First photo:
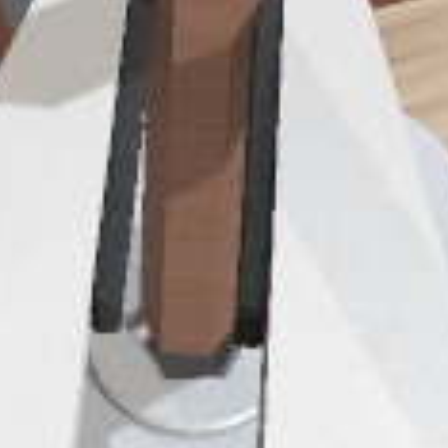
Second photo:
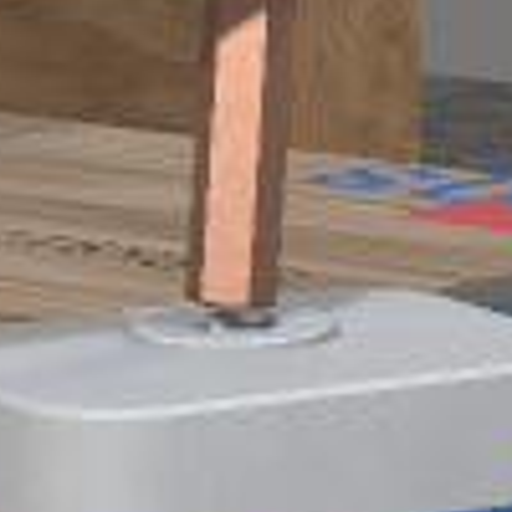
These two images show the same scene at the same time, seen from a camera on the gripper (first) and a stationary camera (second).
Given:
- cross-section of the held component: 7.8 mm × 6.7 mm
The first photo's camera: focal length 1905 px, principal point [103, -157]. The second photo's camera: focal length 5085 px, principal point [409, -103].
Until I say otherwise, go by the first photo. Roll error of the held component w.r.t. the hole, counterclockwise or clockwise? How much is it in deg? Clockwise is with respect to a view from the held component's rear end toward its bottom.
7° clockwise
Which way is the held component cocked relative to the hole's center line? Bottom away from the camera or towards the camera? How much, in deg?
5° towards
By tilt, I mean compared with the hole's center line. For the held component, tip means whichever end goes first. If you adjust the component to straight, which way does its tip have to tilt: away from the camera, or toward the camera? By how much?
Away from the camera, 5 degrees
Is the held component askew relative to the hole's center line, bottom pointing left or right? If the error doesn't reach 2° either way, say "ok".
ok
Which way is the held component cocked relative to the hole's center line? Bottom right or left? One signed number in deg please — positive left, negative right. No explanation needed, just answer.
-1
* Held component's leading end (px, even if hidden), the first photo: [188, 321]
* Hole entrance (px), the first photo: [190, 329]
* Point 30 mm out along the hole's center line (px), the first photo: [212, 98]
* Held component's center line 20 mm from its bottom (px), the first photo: [197, 151]
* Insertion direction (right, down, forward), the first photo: [-0.02, 0.71, 0.71]
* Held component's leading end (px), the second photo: [230, 304]
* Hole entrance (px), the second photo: [233, 321]
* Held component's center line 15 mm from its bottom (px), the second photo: [242, 125]
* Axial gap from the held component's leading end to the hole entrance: 1.4 mm
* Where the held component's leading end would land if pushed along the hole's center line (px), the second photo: [230, 321]
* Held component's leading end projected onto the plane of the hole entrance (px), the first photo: [187, 330]
